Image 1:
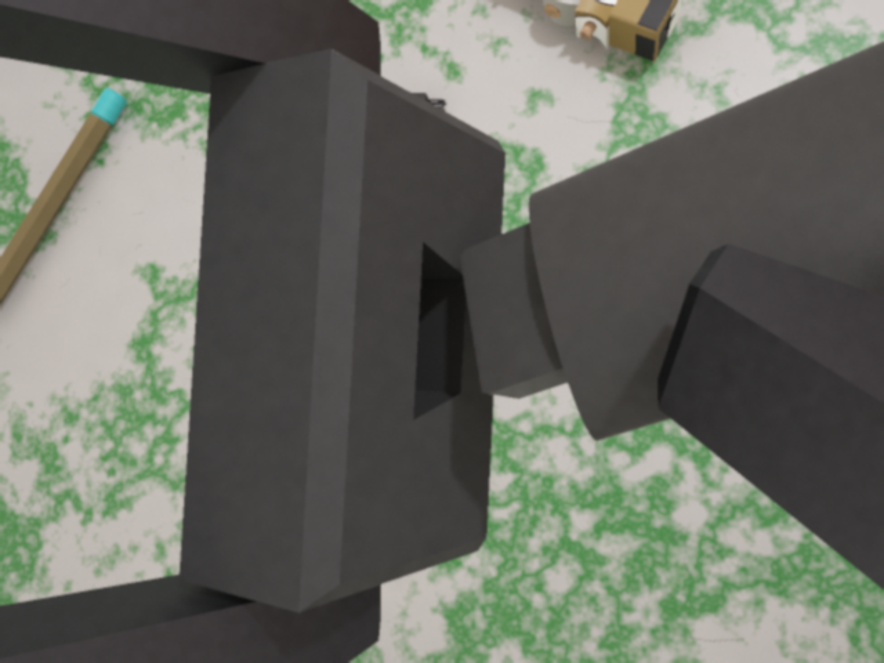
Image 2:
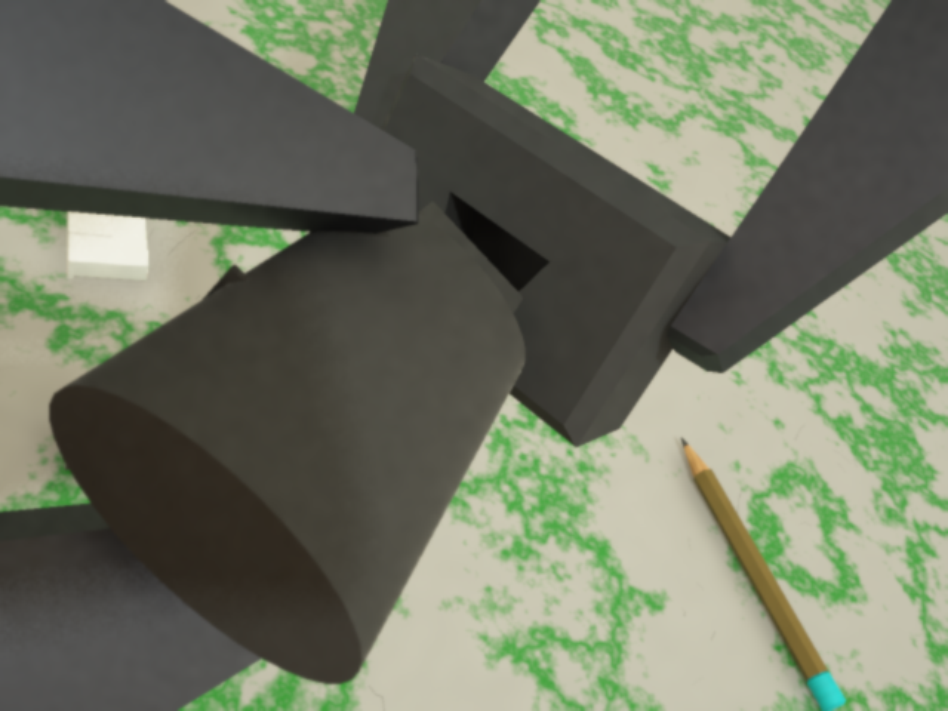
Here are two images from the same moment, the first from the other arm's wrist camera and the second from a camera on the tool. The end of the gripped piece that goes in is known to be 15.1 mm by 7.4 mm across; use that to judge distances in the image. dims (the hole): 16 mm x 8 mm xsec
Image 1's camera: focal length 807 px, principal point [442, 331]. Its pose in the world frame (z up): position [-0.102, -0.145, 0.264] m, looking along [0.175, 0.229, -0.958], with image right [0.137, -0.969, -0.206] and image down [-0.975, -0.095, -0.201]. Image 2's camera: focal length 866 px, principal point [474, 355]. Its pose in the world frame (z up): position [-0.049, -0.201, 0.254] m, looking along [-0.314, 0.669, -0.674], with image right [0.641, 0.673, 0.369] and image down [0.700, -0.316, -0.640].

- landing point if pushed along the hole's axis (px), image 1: [453, 335]
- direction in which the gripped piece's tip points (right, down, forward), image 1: [-0.87, 0.33, 0.36]
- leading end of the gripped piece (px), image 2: [458, 268]
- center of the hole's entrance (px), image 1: [441, 333]
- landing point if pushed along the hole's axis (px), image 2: [474, 268]
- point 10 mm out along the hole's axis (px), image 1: [539, 335]

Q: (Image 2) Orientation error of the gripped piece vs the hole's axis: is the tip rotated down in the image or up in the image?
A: up
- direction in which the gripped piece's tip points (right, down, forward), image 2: [0.27, -0.40, 0.88]
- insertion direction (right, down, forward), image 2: [0.51, -0.09, 0.85]
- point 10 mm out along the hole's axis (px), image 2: [436, 253]
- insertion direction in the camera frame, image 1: [-0.85, -0.02, 0.53]

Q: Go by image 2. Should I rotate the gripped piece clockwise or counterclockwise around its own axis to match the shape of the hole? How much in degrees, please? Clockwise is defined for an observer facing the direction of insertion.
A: counterclockwise, 20 degrees

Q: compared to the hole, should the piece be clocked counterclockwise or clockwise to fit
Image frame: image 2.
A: counterclockwise

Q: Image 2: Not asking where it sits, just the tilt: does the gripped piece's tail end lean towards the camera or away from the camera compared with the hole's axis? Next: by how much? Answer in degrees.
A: towards, 14 degrees

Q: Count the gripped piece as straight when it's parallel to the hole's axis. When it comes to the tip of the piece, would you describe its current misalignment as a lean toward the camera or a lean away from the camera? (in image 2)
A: Away
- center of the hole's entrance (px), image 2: [482, 254]
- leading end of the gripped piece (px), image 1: [487, 336]

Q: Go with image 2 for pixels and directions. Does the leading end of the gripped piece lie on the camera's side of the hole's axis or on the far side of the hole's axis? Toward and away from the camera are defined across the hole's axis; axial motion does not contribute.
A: far side

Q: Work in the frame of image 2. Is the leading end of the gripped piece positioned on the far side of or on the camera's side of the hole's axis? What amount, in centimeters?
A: far side, 0.11 cm
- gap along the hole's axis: 0.37 cm

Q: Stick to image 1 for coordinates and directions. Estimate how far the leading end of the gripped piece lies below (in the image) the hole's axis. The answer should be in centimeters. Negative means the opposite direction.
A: 0.02
